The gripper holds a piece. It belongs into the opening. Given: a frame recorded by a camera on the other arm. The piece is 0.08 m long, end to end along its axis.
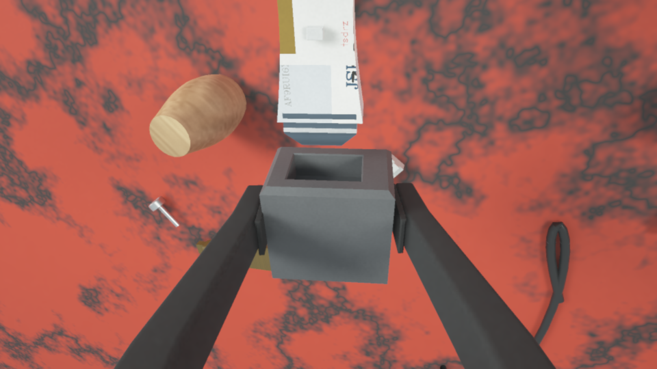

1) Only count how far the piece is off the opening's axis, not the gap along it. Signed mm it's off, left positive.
0.7 mm

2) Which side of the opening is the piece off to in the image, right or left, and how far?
Left, 0.7 mm

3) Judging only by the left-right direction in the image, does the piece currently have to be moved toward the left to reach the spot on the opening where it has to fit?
No
